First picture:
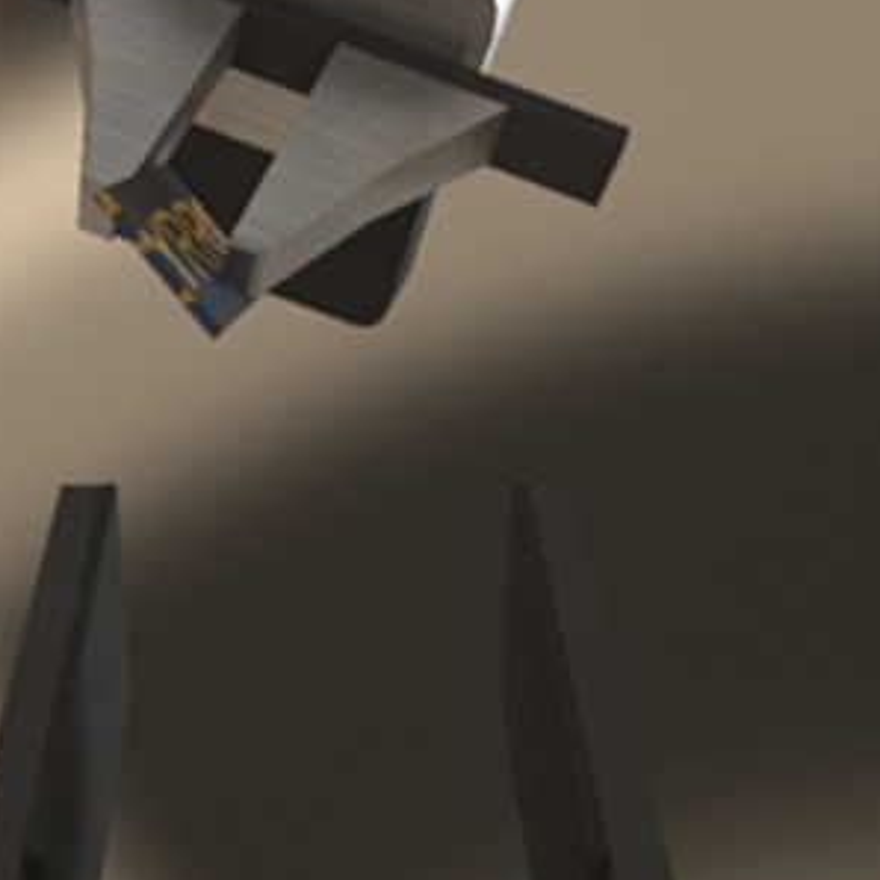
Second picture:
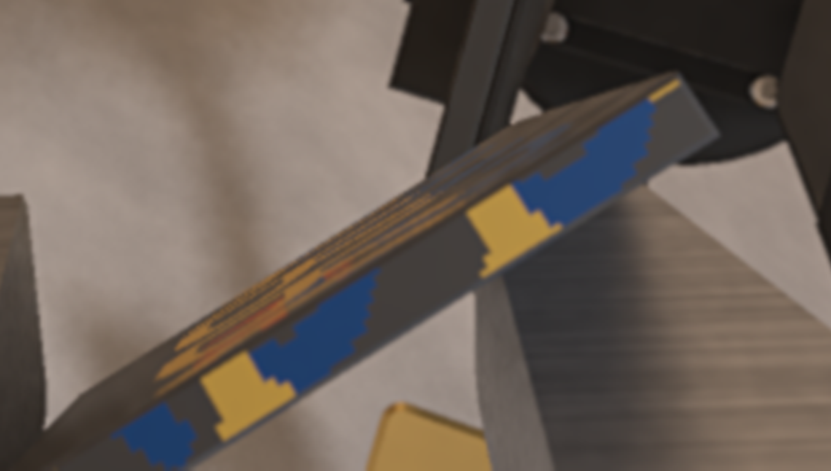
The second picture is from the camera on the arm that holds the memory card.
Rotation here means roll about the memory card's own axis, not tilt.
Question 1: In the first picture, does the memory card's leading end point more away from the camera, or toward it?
Toward
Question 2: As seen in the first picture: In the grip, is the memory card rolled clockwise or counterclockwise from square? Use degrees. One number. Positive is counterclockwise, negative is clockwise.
-29
